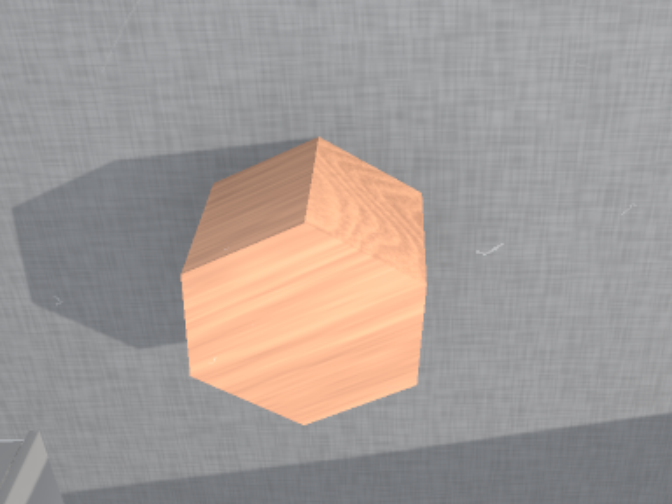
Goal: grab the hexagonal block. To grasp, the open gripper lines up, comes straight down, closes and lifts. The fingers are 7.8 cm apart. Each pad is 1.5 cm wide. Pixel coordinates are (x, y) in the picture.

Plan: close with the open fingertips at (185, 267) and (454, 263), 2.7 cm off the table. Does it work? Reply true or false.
true
